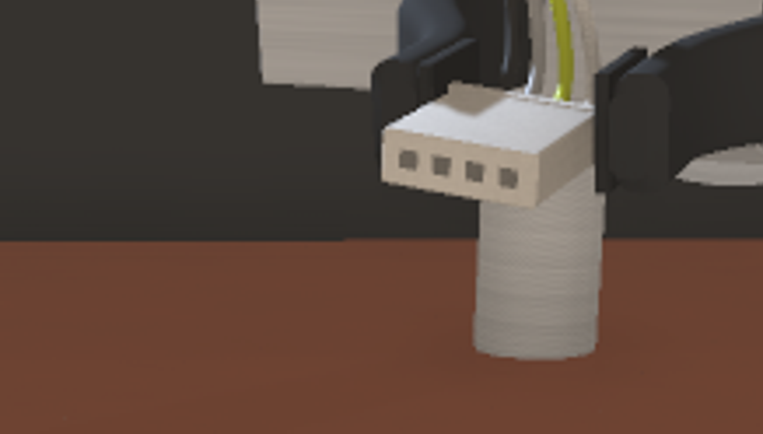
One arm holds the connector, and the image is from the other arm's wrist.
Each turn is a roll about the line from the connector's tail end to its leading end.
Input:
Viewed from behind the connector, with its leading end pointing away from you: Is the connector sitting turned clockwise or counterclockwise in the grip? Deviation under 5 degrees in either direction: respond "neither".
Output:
Counterclockwise
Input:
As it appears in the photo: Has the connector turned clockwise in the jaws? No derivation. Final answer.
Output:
Yes
